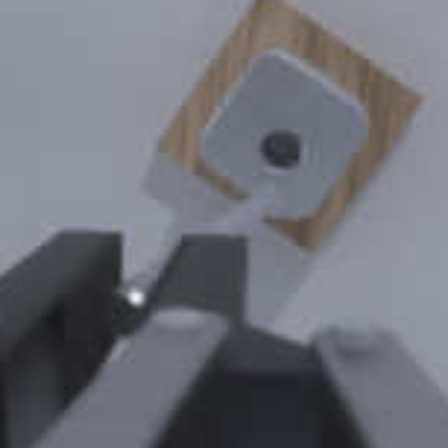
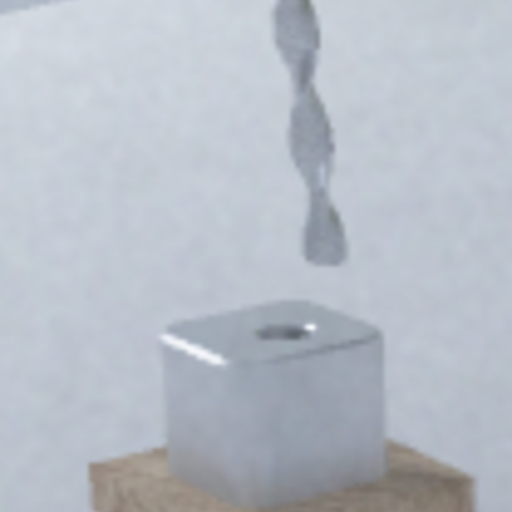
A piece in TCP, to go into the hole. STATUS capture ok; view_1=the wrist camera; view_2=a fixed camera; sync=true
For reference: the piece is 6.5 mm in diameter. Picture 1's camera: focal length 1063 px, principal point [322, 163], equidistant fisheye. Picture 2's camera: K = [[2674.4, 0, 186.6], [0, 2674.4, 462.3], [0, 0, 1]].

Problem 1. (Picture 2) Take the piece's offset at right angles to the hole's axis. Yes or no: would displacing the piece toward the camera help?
No
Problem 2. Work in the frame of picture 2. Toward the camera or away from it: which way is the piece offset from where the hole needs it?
Toward
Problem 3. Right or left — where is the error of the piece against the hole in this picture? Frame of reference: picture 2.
Right
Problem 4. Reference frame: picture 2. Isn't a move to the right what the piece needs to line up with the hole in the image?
No
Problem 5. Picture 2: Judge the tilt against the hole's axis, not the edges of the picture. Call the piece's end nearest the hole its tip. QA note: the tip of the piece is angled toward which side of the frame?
Right
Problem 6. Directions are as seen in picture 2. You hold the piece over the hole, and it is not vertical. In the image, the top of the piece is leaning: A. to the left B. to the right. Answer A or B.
A
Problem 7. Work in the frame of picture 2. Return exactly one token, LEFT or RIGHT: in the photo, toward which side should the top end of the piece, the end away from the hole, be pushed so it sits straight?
RIGHT
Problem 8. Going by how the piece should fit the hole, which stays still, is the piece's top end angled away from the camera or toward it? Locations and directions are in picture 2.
The top end is angled 9 degrees toward the camera.
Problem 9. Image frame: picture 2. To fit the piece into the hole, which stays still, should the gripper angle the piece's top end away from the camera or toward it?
Angle the top end 9 degrees away from the camera.
